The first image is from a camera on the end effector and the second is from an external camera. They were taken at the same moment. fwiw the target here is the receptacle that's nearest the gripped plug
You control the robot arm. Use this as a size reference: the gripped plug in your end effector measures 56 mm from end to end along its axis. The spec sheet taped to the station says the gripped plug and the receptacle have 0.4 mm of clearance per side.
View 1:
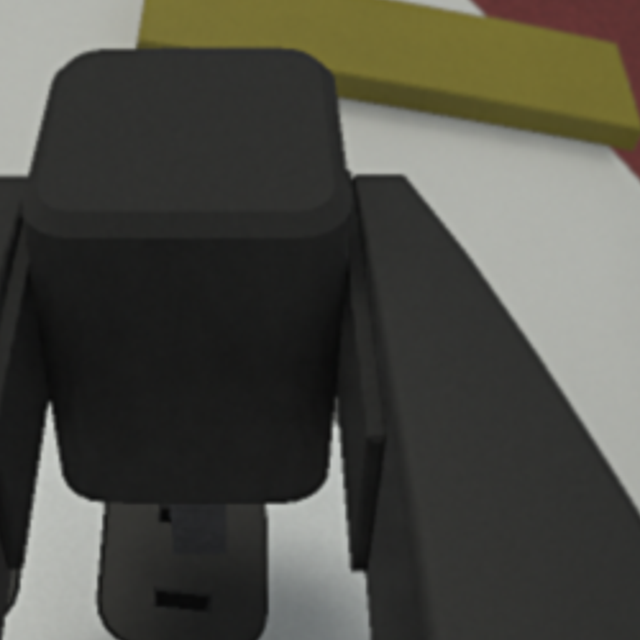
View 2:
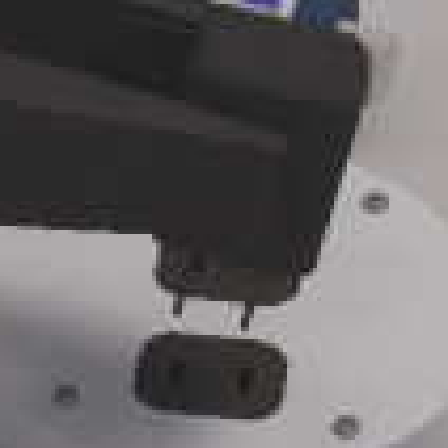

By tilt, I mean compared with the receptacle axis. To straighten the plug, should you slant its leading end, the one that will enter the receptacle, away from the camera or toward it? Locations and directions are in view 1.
away
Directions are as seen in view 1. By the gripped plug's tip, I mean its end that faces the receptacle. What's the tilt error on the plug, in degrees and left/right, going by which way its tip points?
12° right
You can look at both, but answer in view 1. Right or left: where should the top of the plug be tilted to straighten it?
right
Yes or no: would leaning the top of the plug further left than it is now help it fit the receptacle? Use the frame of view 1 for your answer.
no
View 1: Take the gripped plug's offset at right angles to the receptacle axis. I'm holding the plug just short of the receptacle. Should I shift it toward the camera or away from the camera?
I should shift it away from the camera.
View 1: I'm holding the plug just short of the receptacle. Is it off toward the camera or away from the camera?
It's off toward the camera.
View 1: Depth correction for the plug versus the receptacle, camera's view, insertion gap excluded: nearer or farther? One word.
farther
